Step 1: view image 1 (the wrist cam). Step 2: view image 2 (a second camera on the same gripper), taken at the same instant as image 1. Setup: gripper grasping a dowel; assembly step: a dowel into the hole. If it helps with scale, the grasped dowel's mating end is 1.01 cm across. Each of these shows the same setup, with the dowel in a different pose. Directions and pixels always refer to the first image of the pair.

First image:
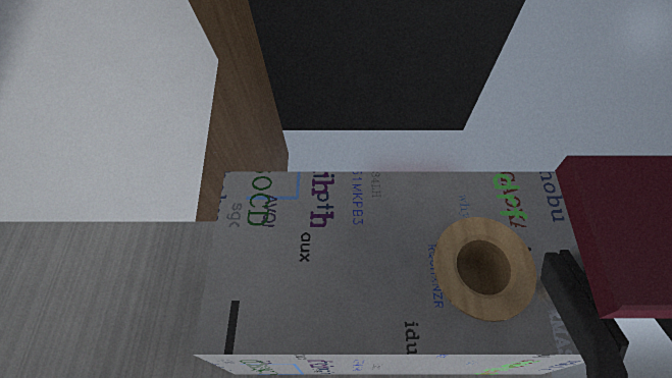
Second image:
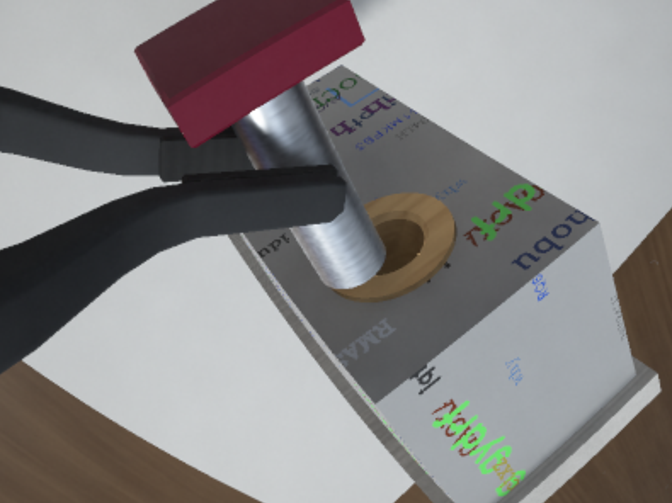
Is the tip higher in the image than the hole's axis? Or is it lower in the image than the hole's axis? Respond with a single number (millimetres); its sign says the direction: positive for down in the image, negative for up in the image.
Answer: 8
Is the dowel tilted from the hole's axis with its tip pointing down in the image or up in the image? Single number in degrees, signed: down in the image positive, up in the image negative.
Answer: 0
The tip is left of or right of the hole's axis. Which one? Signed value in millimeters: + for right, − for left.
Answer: 11
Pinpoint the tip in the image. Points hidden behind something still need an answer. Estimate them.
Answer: (561, 292)

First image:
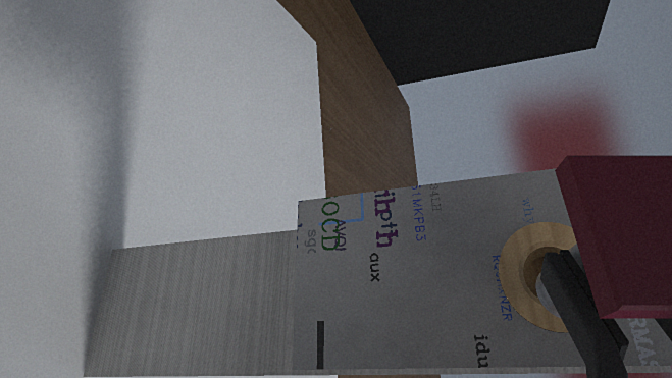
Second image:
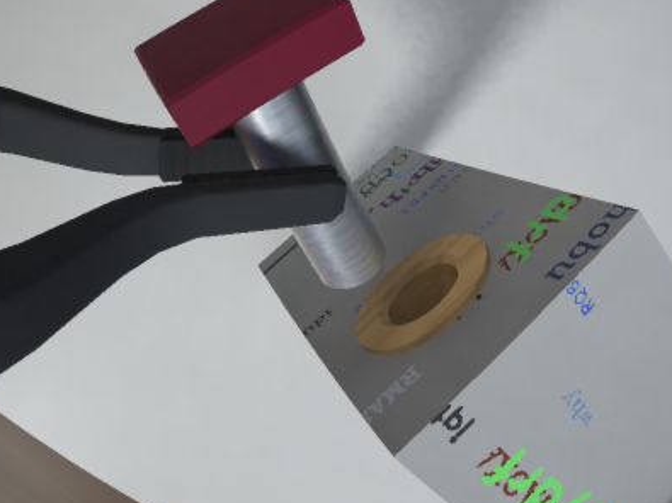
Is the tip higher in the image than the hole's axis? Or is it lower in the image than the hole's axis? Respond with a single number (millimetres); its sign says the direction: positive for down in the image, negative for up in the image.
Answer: 5
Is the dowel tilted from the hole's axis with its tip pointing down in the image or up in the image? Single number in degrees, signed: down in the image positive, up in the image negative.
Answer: 7
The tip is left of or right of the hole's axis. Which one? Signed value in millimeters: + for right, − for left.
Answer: 0
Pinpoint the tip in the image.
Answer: (561, 292)
